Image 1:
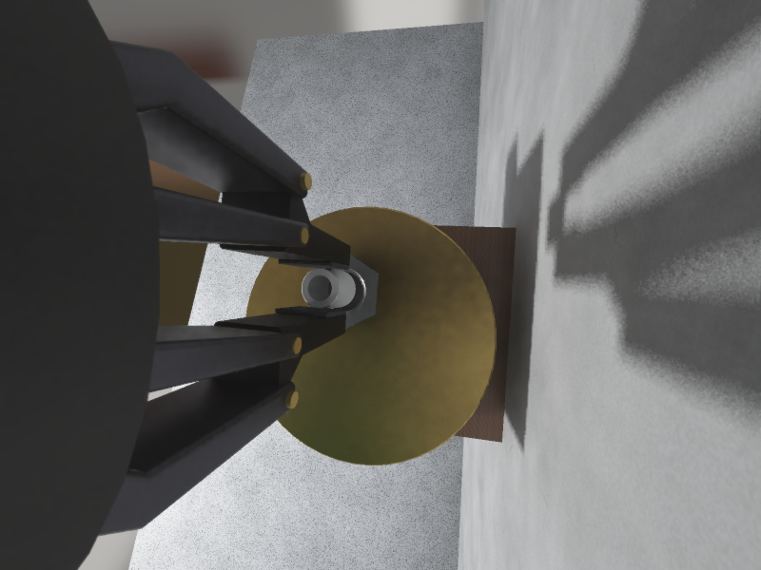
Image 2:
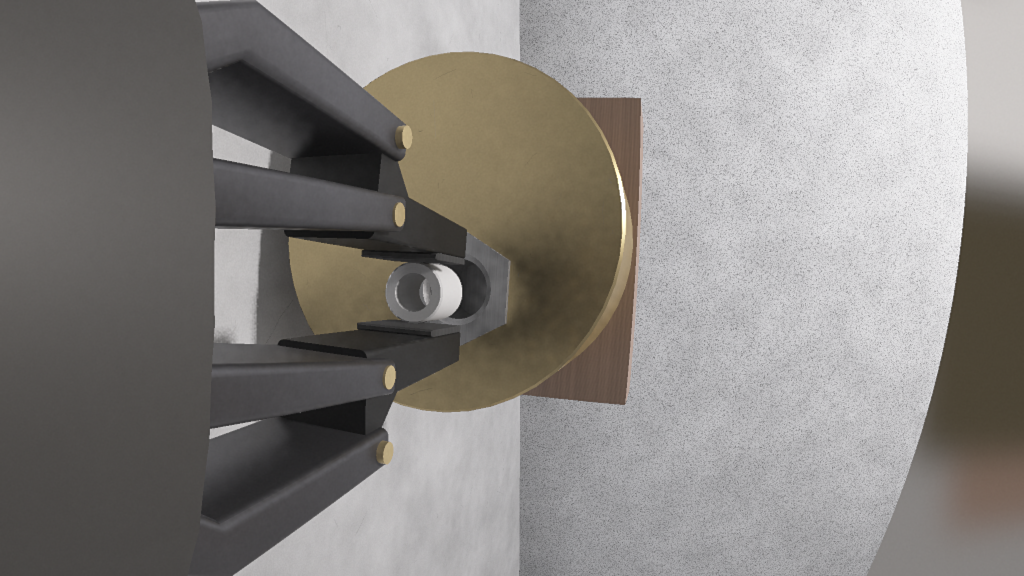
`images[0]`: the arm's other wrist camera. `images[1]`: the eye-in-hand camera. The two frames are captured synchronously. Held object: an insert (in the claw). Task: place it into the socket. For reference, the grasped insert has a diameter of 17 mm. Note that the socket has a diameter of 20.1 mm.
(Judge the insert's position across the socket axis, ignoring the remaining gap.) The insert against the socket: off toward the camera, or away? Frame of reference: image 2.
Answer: away
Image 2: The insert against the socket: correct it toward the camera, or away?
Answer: toward the camera
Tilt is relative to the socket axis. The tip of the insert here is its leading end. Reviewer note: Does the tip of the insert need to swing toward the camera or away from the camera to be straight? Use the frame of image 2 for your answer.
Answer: The tip needs to swing 5.0° toward the camera.
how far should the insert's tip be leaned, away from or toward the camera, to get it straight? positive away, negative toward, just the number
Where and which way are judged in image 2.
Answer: -5.0°
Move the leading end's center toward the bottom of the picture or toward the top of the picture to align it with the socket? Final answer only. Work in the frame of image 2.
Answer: Up
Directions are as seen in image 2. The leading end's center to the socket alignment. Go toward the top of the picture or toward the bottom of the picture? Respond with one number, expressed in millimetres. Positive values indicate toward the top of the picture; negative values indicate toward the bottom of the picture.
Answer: 1.3
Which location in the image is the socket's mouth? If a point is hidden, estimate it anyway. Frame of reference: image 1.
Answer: [342, 291]
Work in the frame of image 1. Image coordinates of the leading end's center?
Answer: [338, 288]
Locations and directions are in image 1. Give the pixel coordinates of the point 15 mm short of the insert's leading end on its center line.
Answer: [324, 288]
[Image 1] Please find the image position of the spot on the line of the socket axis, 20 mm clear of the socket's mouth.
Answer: [328, 291]
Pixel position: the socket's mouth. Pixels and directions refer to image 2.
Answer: [455, 288]
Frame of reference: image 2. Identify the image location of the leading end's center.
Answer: [435, 292]
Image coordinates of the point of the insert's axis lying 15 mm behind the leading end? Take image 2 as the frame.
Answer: [418, 292]
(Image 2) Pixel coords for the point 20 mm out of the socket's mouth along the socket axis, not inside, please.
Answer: [430, 287]
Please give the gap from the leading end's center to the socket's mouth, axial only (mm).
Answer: 12.3 mm
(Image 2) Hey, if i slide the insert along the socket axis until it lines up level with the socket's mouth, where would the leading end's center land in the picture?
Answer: [450, 292]
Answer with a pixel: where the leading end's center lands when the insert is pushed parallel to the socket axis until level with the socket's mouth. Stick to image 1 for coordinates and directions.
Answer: [345, 288]
